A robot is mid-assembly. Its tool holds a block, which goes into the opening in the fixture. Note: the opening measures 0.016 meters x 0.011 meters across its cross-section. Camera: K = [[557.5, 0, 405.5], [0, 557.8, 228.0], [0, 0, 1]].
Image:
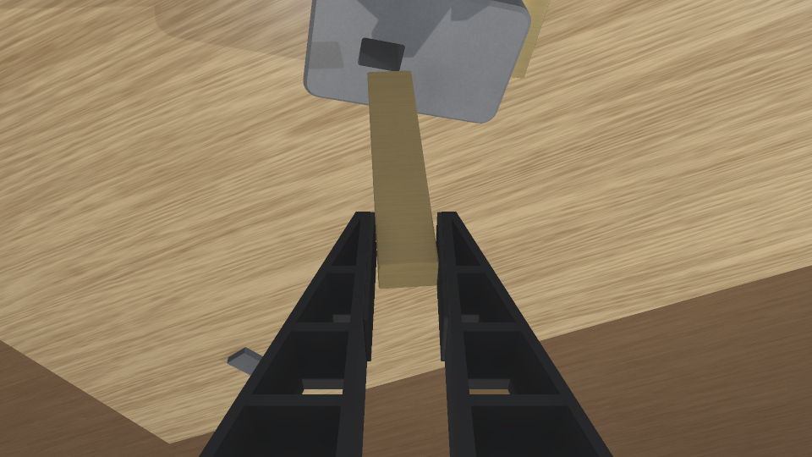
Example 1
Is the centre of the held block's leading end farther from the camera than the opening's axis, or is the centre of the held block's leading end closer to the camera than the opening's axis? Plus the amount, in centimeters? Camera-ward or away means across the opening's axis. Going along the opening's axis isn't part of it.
0.17 cm farther
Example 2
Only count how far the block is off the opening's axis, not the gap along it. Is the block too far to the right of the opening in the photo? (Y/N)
Y
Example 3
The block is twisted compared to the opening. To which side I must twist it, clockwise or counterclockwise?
Clockwise
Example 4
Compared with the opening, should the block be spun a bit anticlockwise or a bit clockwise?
clockwise
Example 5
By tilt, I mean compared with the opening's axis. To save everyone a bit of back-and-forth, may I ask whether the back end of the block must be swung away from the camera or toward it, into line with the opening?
Toward
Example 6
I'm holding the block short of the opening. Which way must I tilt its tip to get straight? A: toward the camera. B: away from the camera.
B
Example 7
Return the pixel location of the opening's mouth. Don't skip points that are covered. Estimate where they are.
[381, 55]
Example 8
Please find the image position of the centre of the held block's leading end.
[389, 83]
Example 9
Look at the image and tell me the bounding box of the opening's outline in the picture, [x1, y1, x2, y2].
[357, 37, 405, 72]
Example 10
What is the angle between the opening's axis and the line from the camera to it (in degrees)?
26.3
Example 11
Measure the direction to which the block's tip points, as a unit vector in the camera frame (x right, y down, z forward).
[-0.08, -0.75, 0.65]
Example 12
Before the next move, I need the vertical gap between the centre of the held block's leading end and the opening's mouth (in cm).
1.82
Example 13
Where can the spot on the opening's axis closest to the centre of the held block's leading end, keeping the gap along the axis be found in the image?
[383, 79]
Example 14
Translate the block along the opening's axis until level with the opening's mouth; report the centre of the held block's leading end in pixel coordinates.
[387, 58]
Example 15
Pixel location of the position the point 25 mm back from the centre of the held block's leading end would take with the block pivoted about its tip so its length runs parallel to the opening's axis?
[393, 123]
